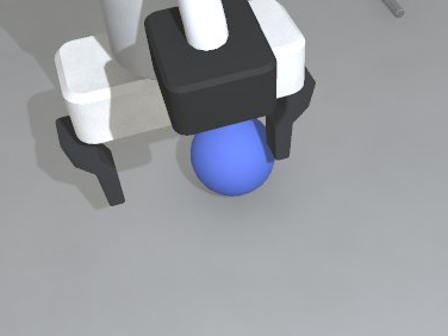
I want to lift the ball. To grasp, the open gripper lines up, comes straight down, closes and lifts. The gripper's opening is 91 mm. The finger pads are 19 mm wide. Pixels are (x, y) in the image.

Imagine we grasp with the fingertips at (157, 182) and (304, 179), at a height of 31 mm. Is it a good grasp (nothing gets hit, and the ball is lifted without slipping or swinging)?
No.
